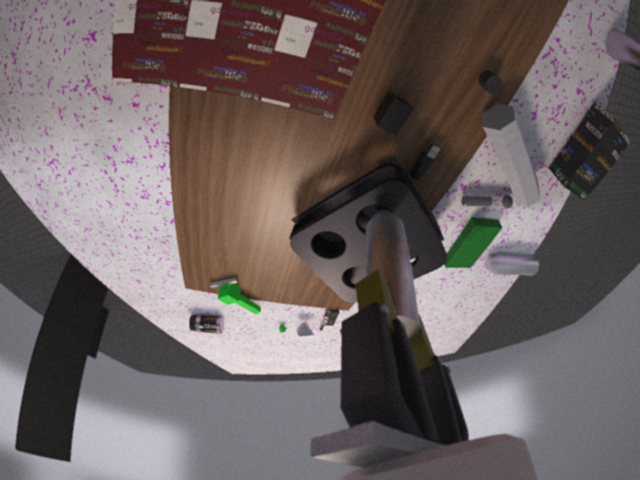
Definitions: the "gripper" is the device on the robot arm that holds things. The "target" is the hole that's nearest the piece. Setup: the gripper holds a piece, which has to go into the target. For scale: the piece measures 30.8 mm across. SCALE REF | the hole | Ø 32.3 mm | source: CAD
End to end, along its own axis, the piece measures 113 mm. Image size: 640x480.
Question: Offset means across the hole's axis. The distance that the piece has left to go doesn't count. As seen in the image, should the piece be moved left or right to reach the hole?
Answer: Left
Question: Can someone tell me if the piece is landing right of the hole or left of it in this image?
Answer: It's landing right of it.
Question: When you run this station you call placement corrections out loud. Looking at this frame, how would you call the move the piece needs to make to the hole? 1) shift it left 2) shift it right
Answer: 1
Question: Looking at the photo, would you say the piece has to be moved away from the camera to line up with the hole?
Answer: Yes
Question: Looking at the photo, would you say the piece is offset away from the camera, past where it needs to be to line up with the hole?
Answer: No
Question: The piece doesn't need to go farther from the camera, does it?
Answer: Yes, it does.
